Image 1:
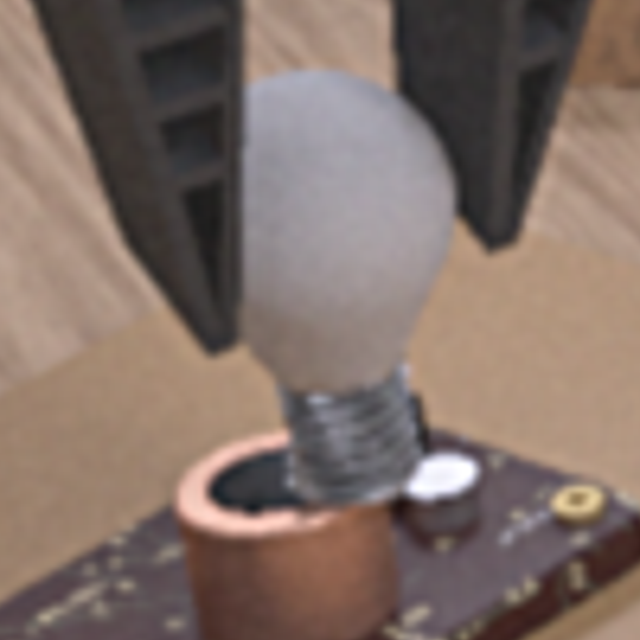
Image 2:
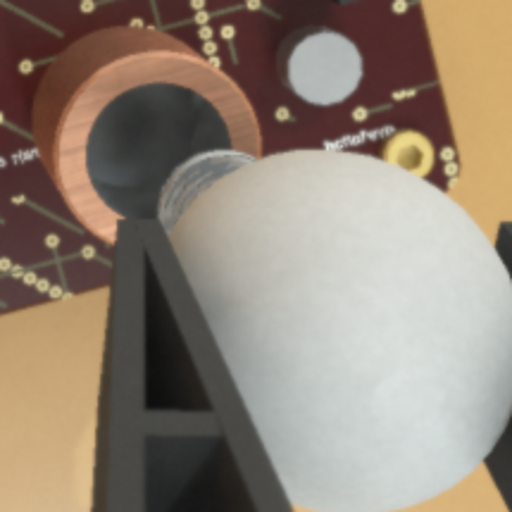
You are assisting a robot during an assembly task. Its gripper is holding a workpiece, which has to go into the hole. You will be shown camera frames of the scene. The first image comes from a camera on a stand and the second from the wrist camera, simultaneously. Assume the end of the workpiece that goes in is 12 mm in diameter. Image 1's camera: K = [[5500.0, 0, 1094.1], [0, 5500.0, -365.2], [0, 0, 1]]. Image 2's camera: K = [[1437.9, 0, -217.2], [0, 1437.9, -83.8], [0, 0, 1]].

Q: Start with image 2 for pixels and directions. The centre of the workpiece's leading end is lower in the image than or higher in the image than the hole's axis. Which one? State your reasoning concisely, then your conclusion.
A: Leading end at (220, 211), hole at (158, 154)
Gap along the axis ≈ 0.2 mm
Pushed straight in, it lands at (220, 210)
Its miss has a component of 56.1 px down in the image
Scale that way ≈ 10.81 px/mm
Offset = 56.1 / 10.81 = 5.2 mm
So: Lower
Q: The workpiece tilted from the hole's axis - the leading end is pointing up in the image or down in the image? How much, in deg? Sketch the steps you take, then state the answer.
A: Leading end at (220, 211)
30 mm back along its center line: (344, 343)
If it were straight, that would be at (344, 343)
The difference has a component of 0.0 px down in the image
At about 13.86 px/mm, that's 0.0 / 13.86 = 0.0 mm
Its back end leans asin(0.0 / 30) = 0° that way
So: 0°
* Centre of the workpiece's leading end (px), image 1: (358, 477)
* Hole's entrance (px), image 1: (276, 480)
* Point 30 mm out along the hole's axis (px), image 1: (224, 182)
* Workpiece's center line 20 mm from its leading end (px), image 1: (324, 279)
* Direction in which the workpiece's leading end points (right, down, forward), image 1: [0.10, 0.93, 0.35]
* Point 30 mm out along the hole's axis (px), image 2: (264, 270)
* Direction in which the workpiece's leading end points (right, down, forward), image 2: [0.01, -0.10, 0.99]
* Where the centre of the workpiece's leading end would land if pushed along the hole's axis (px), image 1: (358, 478)
